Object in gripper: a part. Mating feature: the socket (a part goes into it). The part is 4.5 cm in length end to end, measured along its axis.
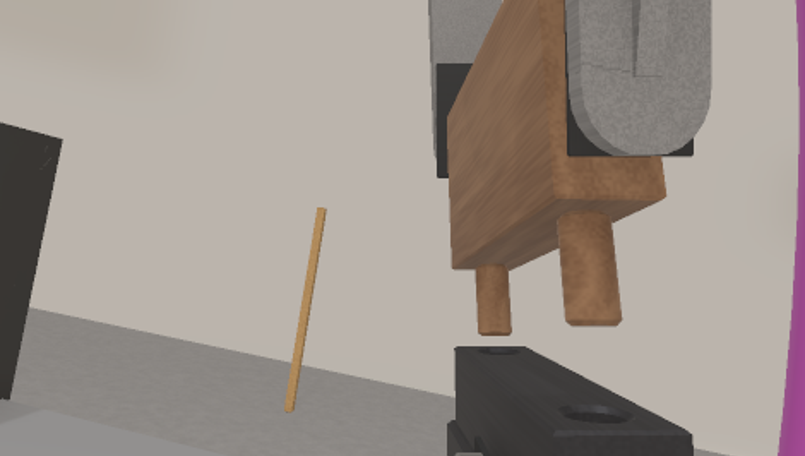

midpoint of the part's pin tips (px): (532, 332)
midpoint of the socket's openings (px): (535, 374)
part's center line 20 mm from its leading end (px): (523, 200)
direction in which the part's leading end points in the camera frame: [0.00, 0.96, -0.27]
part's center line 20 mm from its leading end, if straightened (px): (527, 197)
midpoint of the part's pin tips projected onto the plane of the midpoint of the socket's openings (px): (534, 374)
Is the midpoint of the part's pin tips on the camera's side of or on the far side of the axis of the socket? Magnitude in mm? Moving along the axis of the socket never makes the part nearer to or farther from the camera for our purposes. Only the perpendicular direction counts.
0 mm
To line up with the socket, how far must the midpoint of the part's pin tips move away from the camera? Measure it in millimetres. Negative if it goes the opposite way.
0
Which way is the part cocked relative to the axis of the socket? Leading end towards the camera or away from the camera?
towards
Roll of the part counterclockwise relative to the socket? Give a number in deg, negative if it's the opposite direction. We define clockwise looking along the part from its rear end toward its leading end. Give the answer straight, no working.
1.4
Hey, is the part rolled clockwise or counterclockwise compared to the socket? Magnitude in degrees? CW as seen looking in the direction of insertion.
1.4 deg counterclockwise
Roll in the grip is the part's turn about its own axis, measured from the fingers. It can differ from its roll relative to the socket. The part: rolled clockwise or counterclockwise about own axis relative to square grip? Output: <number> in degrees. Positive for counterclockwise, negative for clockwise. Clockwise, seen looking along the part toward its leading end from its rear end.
-3.4
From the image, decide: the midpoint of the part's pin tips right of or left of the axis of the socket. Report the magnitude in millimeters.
0 mm
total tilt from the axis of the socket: 8.5 deg
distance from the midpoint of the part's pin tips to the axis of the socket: 0 mm
